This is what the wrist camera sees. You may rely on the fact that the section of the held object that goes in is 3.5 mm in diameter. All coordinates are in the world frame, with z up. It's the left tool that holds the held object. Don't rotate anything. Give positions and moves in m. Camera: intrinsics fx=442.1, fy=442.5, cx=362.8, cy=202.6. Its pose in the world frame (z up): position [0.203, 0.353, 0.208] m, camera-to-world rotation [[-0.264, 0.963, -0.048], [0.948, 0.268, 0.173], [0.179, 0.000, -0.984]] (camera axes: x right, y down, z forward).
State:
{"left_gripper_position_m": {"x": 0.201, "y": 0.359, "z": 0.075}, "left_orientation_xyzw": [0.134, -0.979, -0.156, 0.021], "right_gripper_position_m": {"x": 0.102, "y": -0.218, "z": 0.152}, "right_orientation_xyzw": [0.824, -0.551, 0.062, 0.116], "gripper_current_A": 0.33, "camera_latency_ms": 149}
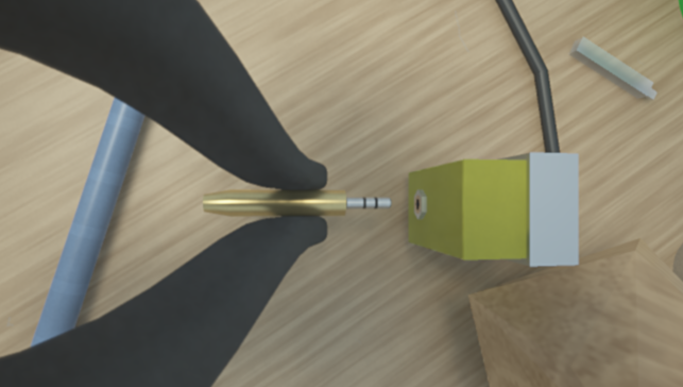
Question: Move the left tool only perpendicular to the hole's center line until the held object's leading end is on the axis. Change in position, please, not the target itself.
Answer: {"x": 0.000, "y": 0.000, "z": -0.007}

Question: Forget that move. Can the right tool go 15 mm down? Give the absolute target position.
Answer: {"x": 0.102, "y": -0.218, "z": 0.137}
